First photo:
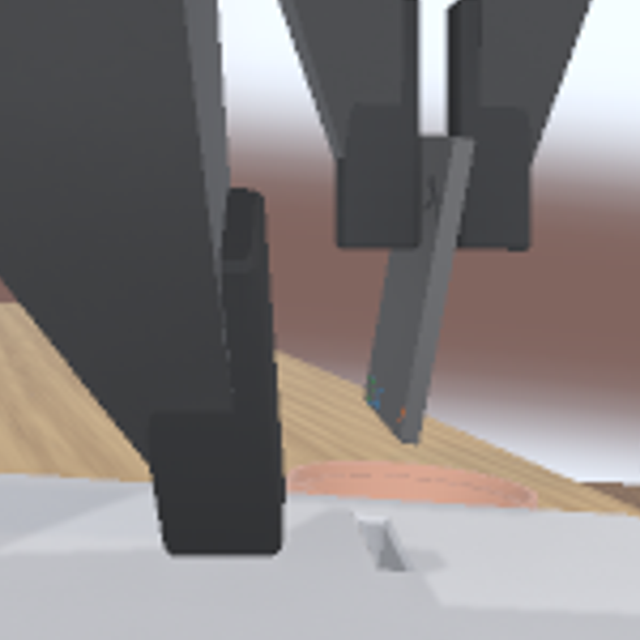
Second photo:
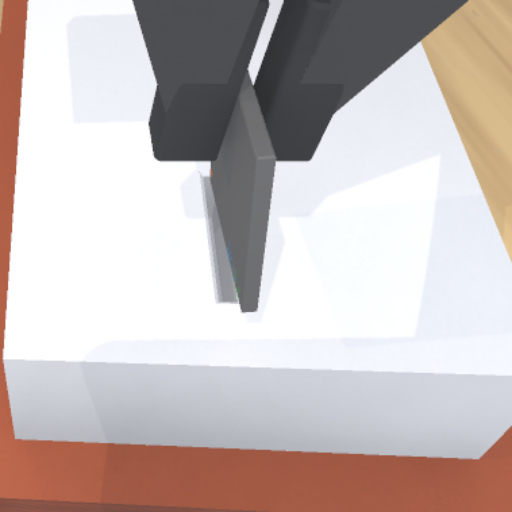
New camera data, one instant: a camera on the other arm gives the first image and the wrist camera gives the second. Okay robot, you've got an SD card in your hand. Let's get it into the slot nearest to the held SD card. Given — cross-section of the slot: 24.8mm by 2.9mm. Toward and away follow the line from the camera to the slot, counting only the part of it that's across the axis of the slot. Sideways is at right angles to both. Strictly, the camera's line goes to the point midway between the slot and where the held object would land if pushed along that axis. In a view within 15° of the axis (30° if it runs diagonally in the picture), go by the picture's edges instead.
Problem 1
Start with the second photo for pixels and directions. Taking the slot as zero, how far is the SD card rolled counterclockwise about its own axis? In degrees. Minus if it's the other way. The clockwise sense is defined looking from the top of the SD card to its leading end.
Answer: 4
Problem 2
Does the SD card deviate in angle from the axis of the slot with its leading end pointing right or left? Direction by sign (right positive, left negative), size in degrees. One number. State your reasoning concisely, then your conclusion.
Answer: Leading end at [231, 241]
30 mm back along its center line: [242, 95]
If it were straight, that would be at [265, 101]
The difference has a component of 23.6 px left
At about 8.63 px/mm, that's 23.6 / 8.63 = 2.7 mm
Its top leans asin(2.7 / 30) = 5° that way, so its leading end points right
Answer: 5
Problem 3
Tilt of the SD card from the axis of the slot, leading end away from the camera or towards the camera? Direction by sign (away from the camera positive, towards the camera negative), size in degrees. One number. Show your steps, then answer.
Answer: Leading end at [231, 241]
30 mm back along its center line: [242, 95]
If it were straight, that would be at [265, 101]
The difference has a component of 2.2 px away from the camera
At about 5.87 px/mm, that's 2.2 / 5.87 = 0.4 mm
Its top leans asin(0.4 / 30) = 1° that way, so its leading end points towards the camera
Answer: -1
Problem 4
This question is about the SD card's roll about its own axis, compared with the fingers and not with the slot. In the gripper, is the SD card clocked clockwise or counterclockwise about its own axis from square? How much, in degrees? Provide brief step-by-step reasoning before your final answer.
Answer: Across its leading end, its midline runs from [224, 242] to [239, 240]
Square in the fingers, that would run from [224, 242] to [239, 240]
So it's rolled about 0°
Answer: 0 deg
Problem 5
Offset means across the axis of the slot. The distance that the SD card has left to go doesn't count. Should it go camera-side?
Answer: No.
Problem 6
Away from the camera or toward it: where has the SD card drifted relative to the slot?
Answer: Toward it
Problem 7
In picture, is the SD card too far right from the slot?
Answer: Yes
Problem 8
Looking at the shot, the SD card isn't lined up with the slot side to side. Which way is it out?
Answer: Right
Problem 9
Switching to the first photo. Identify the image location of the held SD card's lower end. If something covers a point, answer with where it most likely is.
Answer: [389, 421]
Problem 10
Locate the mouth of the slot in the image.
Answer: [382, 541]
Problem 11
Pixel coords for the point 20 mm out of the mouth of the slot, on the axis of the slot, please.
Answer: [399, 354]
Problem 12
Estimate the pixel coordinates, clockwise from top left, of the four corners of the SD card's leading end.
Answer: [363, 400], [380, 402], [418, 445], [399, 443]
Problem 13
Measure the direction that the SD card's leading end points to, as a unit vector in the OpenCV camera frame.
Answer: [-0.18, 0.96, 0.20]
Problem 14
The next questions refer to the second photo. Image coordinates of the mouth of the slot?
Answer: [219, 233]
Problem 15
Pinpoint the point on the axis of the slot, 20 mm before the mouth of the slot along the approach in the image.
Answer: [236, 156]
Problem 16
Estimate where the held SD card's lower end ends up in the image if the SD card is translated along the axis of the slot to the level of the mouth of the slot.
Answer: [221, 282]
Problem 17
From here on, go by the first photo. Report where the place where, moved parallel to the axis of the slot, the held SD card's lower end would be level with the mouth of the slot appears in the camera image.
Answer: [379, 522]
